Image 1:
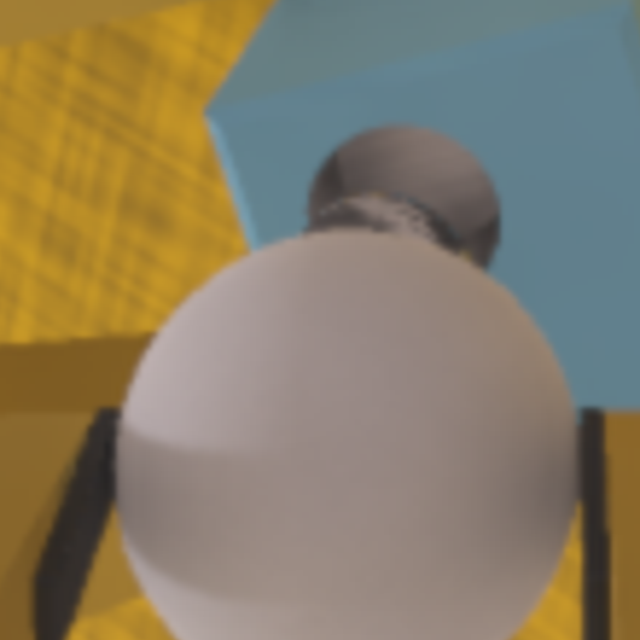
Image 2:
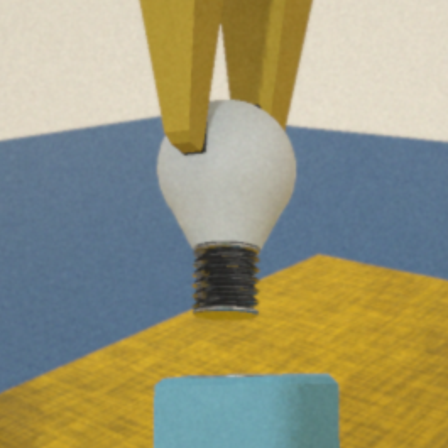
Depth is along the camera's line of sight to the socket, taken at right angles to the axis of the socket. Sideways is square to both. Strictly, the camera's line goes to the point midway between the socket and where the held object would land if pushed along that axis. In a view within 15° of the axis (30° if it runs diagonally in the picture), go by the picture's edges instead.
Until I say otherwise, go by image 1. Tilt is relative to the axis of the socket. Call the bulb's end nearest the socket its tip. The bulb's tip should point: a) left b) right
b

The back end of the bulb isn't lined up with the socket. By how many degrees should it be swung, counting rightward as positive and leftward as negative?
-4.6°

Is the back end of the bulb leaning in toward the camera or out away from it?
toward

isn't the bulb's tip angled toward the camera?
no

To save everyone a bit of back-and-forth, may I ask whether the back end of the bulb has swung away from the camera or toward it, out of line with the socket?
Toward
